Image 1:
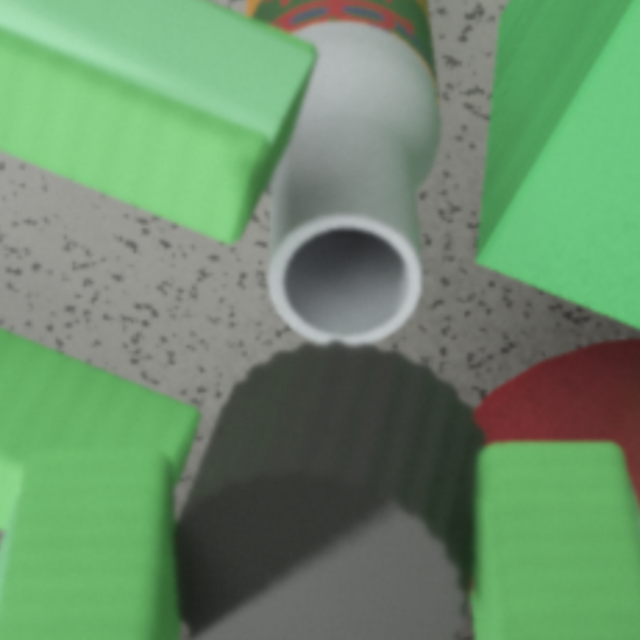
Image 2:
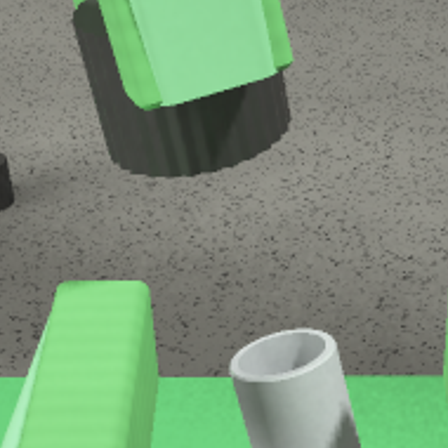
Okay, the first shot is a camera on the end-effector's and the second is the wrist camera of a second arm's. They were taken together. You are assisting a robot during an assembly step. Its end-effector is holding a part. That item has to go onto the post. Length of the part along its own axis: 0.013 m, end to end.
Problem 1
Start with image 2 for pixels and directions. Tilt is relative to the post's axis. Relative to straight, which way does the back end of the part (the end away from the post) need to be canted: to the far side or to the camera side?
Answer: Far side

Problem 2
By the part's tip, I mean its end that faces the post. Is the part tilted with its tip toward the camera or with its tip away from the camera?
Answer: It's tilted 11° with its tip away from the camera.

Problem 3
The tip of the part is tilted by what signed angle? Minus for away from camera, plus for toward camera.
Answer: -11°

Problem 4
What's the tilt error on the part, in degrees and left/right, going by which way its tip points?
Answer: 2° left

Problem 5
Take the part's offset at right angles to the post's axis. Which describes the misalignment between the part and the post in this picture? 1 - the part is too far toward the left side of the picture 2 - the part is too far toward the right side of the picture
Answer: 1
